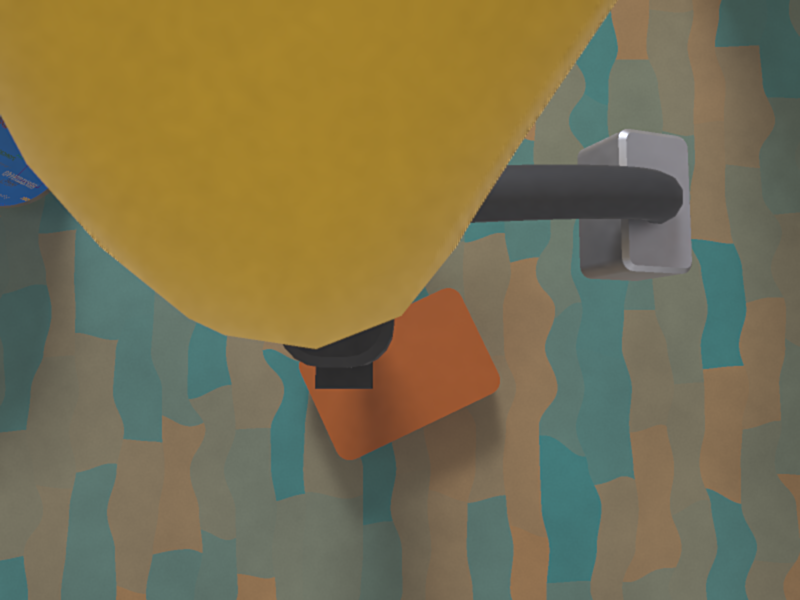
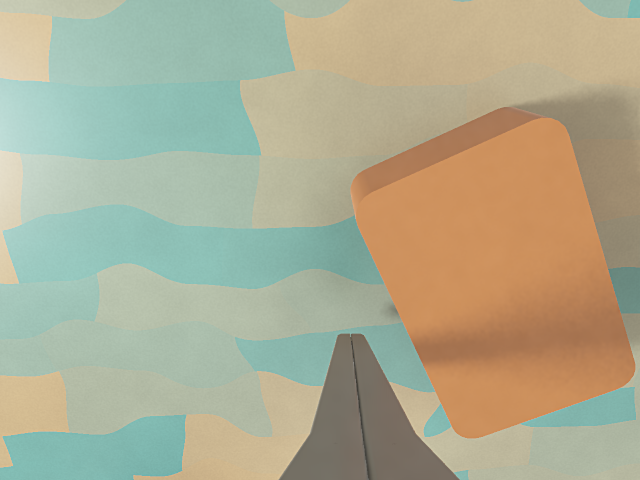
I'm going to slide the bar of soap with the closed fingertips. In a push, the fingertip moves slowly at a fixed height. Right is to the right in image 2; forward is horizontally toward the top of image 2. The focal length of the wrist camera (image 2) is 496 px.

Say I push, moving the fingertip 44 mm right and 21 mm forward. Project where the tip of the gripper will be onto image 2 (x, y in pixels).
[494, 279]

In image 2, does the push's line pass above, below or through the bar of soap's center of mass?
Through it

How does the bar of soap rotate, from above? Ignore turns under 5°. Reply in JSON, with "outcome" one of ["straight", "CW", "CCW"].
{"outcome": "straight"}
